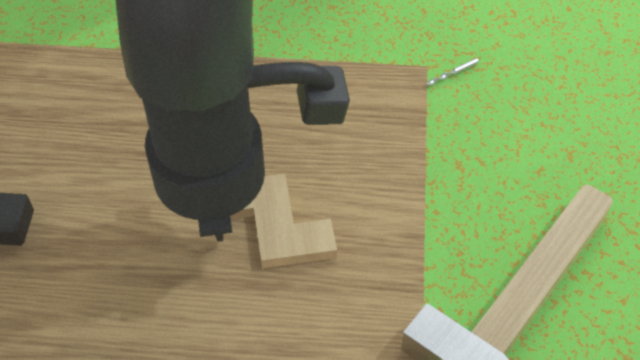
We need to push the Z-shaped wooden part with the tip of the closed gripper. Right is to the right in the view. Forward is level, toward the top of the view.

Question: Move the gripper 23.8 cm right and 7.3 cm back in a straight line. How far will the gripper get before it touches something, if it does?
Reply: About 3.0 cm
